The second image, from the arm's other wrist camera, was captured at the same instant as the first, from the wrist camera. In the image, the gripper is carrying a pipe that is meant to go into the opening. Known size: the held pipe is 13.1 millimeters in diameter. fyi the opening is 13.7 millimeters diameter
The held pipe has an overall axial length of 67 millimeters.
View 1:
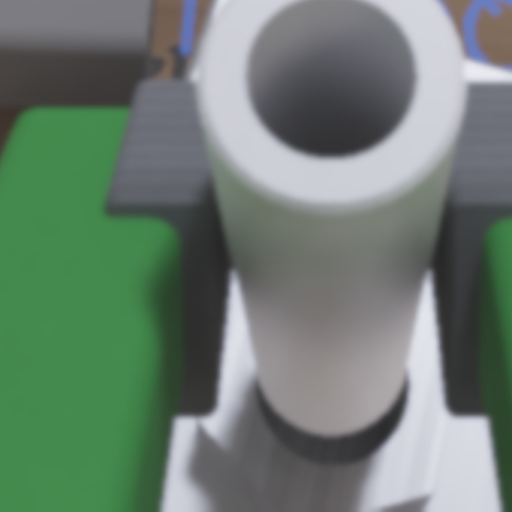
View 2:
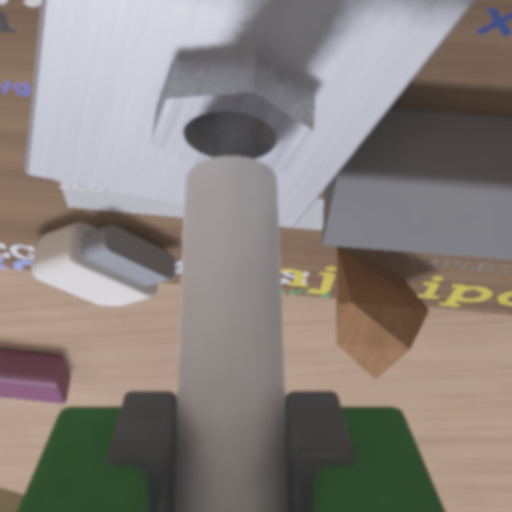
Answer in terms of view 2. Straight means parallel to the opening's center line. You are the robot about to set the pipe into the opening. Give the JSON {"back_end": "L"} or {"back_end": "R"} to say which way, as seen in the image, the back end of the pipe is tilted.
{"back_end": "R"}

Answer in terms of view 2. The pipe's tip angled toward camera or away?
away

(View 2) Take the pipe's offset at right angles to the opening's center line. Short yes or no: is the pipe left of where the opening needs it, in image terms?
No
